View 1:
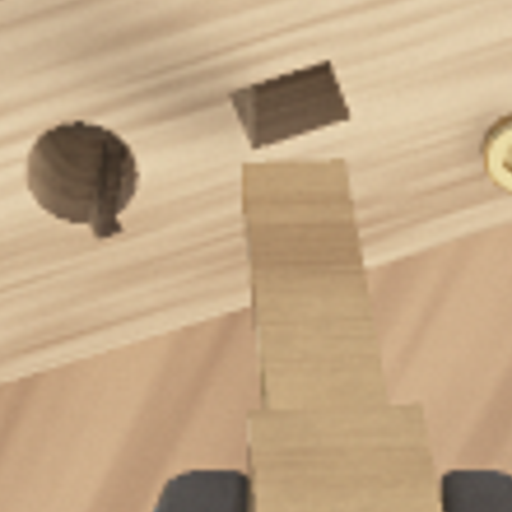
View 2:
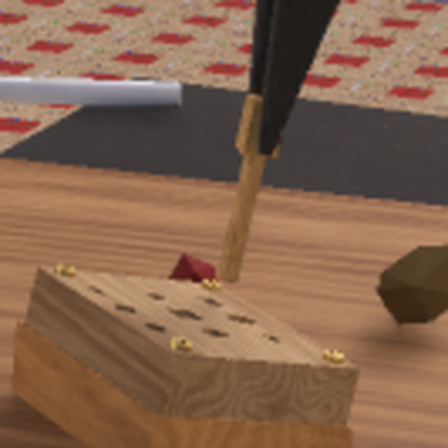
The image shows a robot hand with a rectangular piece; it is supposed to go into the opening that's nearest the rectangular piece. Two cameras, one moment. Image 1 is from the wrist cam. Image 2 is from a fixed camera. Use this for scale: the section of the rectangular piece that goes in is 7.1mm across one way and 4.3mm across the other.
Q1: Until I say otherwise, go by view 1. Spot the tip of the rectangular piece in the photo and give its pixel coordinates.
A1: (293, 187)

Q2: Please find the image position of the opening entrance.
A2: (290, 105)

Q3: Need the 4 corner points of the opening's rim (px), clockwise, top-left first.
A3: (228, 92), (329, 59), (352, 118), (252, 150)

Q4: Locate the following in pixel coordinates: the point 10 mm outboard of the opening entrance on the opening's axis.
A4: (287, 170)

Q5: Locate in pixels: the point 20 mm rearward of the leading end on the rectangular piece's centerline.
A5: (314, 334)

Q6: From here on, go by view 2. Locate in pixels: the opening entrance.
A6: (211, 301)

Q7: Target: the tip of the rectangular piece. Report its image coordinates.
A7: (226, 280)

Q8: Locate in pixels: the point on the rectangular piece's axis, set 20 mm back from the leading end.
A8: (242, 210)

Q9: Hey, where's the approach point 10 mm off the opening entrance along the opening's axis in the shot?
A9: (219, 267)

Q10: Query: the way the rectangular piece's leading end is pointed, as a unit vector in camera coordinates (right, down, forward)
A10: [-0.22, 0.97, 0.01]

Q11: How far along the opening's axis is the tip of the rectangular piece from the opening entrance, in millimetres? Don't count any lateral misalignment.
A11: 7 mm

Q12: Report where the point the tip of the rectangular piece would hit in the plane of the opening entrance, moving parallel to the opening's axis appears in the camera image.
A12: (221, 303)

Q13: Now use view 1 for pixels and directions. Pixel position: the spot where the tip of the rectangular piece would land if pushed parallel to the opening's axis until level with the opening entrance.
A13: (295, 144)

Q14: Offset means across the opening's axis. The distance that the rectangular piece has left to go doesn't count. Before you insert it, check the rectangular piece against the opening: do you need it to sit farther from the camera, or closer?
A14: Closer

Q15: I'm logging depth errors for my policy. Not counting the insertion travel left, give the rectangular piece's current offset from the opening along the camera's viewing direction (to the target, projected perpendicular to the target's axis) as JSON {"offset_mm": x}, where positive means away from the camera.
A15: {"offset_mm": 3}

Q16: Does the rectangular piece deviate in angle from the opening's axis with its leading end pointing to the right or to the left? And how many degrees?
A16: Left, 5°

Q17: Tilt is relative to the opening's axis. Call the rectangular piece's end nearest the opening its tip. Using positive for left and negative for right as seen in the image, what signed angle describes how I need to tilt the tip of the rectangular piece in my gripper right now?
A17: -5°

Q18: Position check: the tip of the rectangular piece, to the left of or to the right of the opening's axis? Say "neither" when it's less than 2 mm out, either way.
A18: neither

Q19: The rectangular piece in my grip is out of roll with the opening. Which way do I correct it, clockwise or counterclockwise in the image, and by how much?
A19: Counterclockwise, by 20°.
